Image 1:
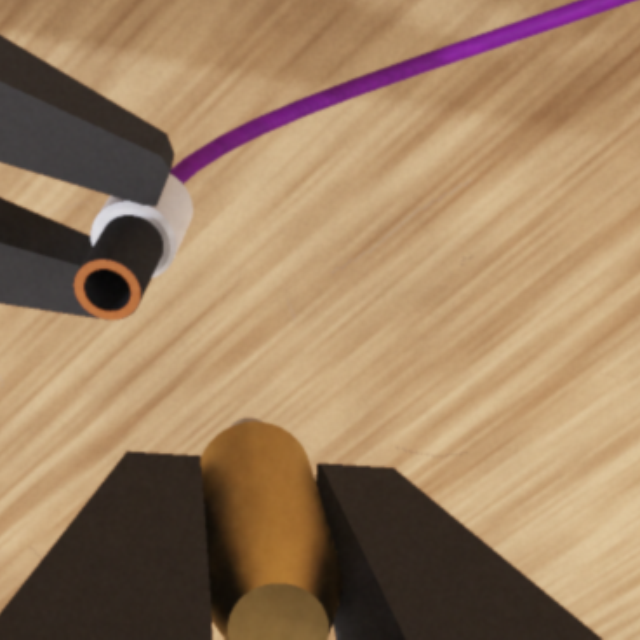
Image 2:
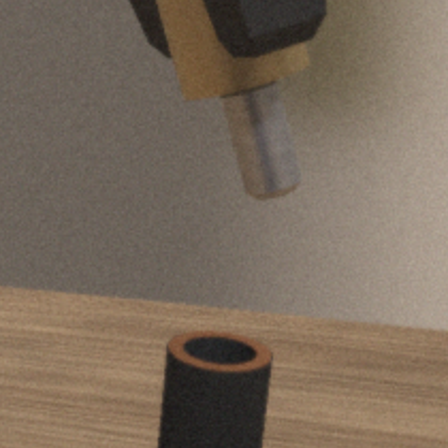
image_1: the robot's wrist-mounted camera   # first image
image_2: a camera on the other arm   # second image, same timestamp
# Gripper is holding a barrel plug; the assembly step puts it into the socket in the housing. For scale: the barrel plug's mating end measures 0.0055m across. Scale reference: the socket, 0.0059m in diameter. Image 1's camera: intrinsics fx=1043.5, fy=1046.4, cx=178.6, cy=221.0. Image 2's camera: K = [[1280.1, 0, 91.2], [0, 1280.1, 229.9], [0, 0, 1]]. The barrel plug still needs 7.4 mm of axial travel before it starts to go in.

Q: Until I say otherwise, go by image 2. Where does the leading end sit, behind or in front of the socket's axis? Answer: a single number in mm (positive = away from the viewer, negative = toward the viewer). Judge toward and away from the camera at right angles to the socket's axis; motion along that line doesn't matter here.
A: 22.4

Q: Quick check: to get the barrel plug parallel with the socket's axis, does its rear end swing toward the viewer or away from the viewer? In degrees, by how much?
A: 2° toward

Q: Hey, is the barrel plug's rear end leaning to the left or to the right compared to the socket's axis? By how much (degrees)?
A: 21° left

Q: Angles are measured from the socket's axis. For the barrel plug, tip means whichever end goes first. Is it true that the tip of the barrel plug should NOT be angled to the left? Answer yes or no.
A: no

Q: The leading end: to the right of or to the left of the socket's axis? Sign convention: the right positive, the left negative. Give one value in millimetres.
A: 3.3
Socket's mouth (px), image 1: (107, 290)
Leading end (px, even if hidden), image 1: (248, 437)
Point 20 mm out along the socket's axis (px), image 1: (54, 387)
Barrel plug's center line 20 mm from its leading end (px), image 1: (260, 513)
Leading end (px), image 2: (276, 193)
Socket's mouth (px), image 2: (219, 350)
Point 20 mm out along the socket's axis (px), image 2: (245, 102)
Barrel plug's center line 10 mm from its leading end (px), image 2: (248, 90)
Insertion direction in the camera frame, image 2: [-0.07, 0.95, 0.29]
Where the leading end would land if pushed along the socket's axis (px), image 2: (267, 267)
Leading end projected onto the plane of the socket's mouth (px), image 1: (257, 400)
